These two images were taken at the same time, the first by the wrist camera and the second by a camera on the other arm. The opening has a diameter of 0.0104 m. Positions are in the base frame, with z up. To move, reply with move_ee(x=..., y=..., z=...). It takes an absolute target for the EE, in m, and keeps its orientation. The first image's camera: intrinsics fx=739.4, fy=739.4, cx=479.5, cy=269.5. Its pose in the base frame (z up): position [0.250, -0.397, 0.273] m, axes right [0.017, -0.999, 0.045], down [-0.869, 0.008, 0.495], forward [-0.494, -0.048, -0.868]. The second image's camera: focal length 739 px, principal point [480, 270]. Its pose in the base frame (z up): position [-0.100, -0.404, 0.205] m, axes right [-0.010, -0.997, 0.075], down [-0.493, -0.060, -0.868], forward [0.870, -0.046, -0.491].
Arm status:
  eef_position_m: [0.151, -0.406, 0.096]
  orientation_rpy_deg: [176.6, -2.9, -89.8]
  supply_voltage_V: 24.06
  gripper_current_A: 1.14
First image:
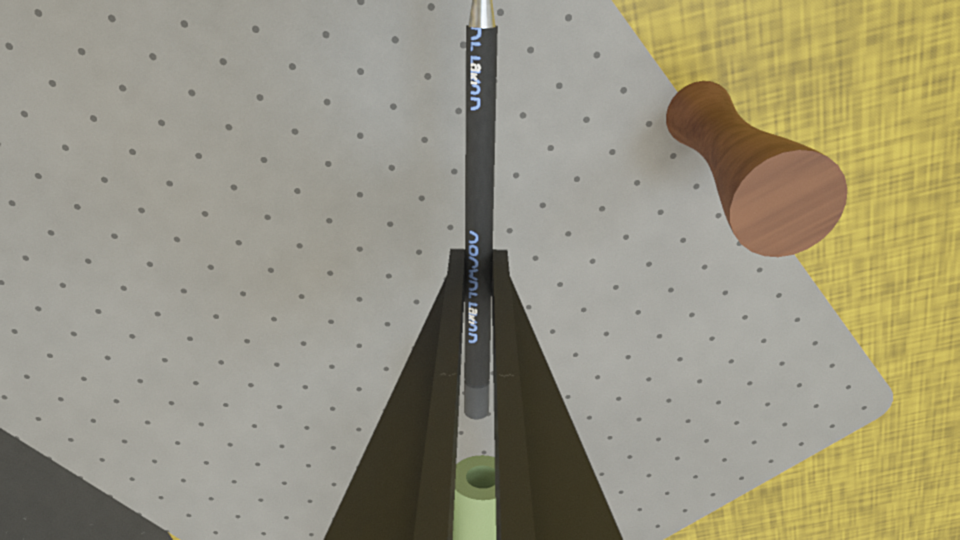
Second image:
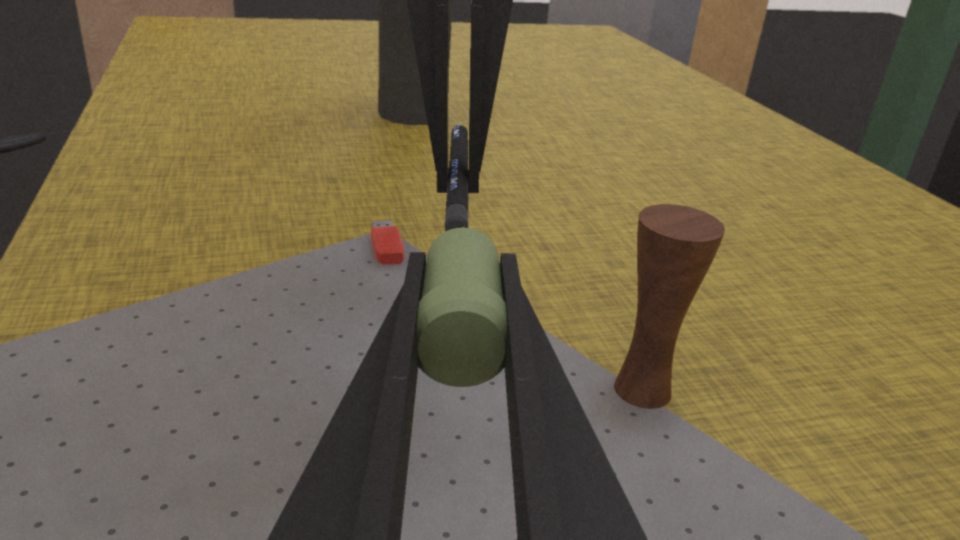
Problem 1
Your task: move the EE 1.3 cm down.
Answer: move_ee(x=0.151, y=-0.406, z=0.083)
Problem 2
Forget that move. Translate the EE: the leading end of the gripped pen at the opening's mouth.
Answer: move_ee(x=0.127, y=-0.408, z=0.098)
